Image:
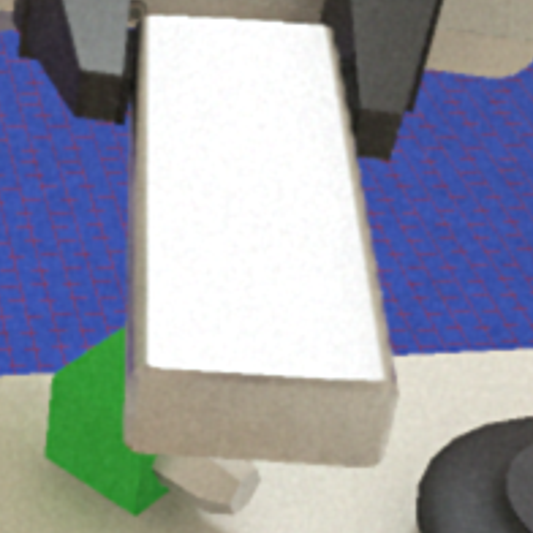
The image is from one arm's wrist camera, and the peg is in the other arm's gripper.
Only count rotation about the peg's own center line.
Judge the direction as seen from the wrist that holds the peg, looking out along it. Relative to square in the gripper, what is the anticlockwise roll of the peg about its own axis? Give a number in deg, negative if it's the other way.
-4.1
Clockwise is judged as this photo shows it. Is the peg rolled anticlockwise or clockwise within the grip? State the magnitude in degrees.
4.1° anticlockwise
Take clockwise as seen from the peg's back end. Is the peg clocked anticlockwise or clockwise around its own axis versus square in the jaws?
clockwise
